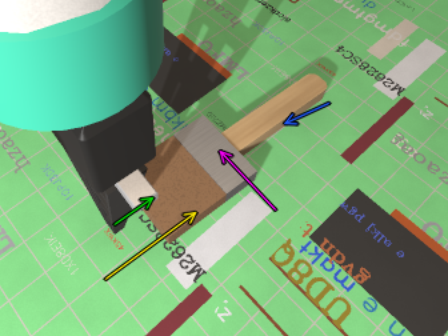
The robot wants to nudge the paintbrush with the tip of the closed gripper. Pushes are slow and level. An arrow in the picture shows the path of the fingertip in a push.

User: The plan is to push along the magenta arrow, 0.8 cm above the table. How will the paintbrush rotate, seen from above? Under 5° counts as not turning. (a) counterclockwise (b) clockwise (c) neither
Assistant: c
